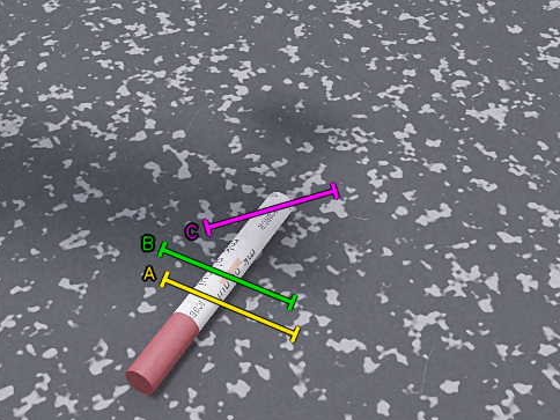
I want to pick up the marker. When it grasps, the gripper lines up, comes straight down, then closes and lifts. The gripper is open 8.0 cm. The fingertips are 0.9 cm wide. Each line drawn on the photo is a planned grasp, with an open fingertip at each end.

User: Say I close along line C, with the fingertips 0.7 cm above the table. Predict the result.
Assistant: It slips out as the fingers close.
